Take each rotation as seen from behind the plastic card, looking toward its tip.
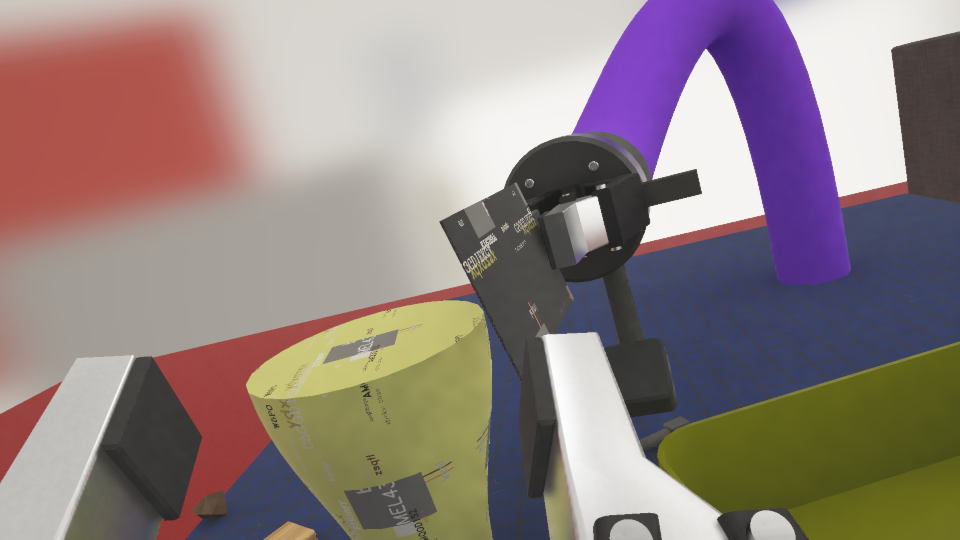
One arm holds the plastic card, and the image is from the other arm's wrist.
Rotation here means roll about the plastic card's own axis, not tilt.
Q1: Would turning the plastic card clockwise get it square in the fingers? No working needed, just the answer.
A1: No

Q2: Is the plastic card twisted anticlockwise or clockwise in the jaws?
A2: Clockwise
